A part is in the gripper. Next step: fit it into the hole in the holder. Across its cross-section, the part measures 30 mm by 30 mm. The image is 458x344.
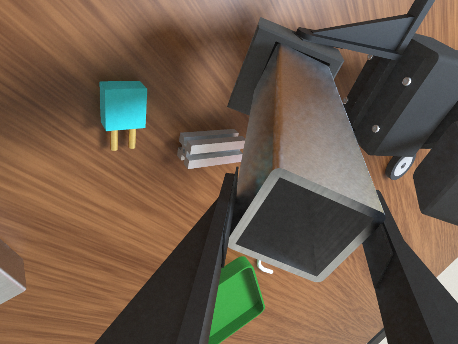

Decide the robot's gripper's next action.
Turn the part 3.6° anticlockwise, as seen from its tail end. Then guide it straight in.
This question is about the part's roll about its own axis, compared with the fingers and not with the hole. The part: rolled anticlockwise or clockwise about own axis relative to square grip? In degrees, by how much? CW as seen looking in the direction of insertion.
20.6° clockwise
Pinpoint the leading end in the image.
(290, 80)
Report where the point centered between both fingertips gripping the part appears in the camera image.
(297, 189)
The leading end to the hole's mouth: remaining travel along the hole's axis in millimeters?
2 mm
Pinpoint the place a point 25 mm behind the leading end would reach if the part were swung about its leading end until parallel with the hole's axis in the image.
(291, 99)
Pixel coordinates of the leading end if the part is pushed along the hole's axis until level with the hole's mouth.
(290, 79)
